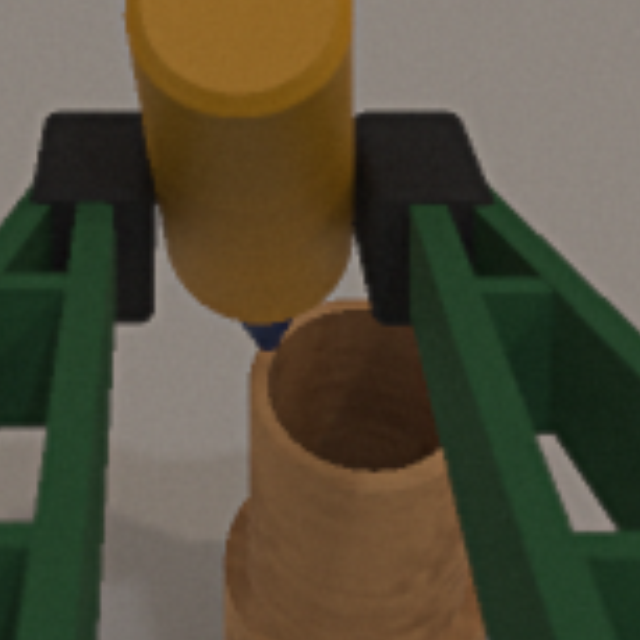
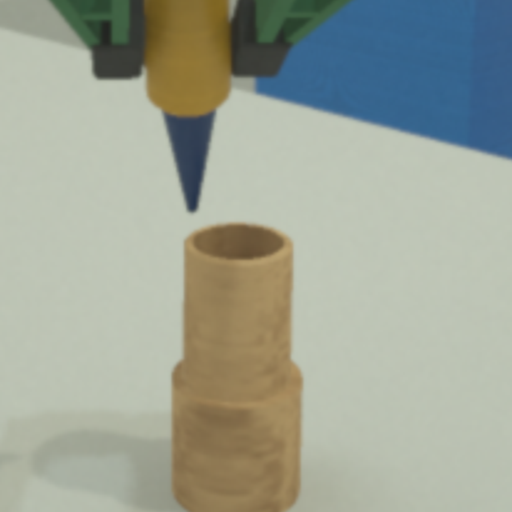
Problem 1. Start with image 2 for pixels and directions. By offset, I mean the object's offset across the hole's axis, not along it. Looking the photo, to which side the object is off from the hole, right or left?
Left
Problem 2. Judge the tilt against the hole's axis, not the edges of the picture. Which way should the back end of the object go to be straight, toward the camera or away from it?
Away from the camera, by 20.9°.
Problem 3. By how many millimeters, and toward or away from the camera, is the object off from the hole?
1 mm toward the camera.
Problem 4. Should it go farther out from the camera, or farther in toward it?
Farther out from the camera, 1 mm.
